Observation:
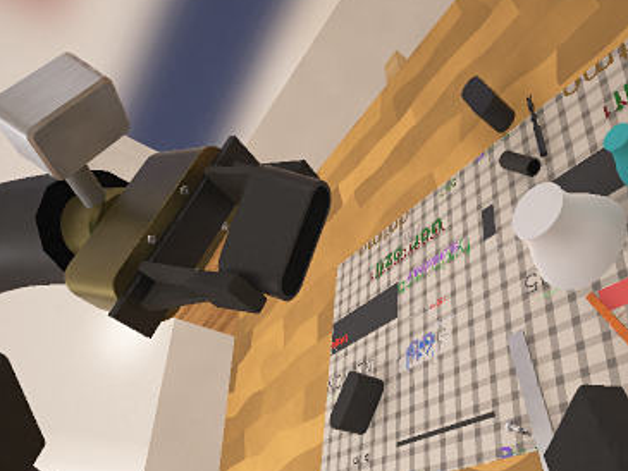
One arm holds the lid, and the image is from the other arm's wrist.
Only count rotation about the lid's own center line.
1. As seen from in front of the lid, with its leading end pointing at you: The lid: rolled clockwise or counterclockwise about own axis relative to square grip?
counterclockwise

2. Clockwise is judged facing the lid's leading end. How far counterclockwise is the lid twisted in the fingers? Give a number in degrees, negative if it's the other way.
+17
